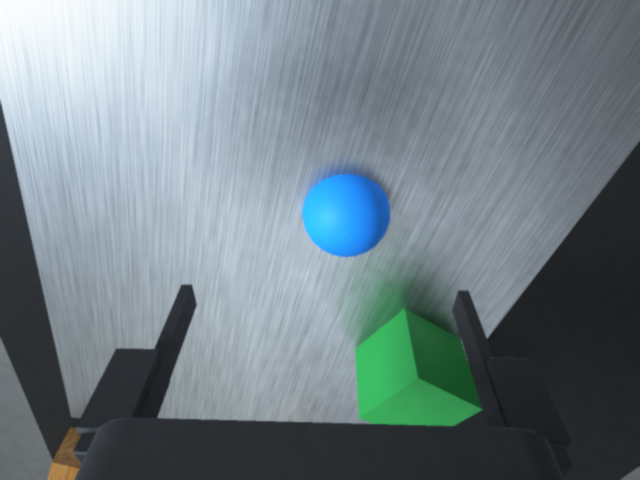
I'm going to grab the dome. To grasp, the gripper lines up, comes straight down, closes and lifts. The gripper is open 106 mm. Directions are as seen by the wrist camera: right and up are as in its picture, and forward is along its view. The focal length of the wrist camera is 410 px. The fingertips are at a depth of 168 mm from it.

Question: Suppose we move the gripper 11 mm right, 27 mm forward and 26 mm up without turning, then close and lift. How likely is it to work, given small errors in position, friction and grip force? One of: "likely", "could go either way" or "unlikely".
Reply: unlikely
